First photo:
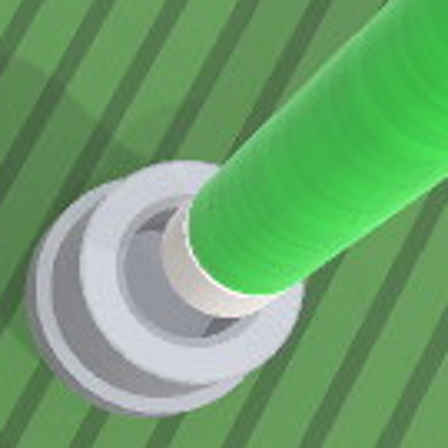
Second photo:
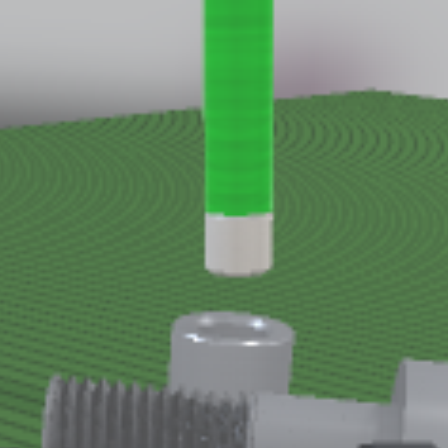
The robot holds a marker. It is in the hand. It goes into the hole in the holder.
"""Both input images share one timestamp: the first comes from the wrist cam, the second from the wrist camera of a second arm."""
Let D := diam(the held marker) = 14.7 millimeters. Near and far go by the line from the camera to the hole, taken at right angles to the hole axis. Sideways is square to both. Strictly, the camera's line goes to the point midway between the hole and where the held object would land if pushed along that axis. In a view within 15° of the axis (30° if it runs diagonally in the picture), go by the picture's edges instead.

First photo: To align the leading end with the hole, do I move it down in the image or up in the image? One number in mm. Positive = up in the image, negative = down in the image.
0.4

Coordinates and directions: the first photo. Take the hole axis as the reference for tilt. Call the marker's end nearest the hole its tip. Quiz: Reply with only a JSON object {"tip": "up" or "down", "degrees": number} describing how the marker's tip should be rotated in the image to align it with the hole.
{"tip": "up", "degrees": 3}

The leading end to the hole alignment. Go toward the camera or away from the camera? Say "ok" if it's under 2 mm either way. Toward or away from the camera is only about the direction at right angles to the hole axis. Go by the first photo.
ok

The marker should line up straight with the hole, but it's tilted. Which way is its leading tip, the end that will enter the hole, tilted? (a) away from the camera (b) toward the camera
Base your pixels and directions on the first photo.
b

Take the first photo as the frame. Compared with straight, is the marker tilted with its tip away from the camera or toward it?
It's tilted with its tip toward the camera.
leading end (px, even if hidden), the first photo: [221, 257]
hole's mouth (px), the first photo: [192, 270]
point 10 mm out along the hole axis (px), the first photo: [211, 259]
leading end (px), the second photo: [238, 271]
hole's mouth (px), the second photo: [233, 327]
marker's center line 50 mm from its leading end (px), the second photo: [238, 27]
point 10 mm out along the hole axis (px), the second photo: [237, 283]
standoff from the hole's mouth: 12.6 mm
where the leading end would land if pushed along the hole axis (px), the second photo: [234, 326]
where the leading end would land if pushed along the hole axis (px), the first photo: [196, 271]
